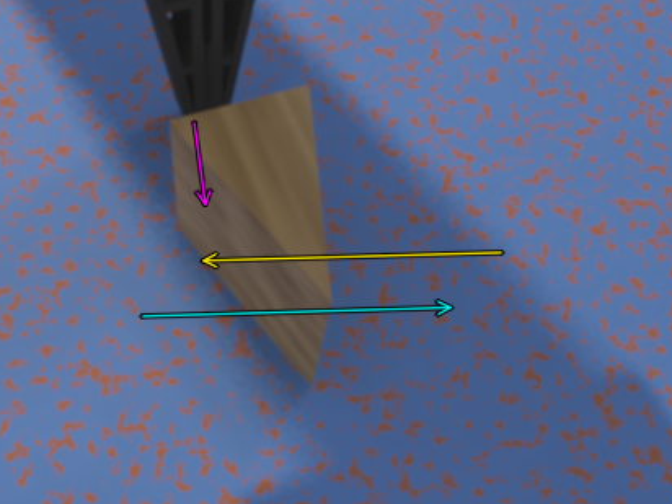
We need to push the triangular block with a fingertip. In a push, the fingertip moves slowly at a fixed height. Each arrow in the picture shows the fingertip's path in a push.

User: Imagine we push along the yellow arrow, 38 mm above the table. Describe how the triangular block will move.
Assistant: It slides, and turns clockwise by about 60° (seen from above).
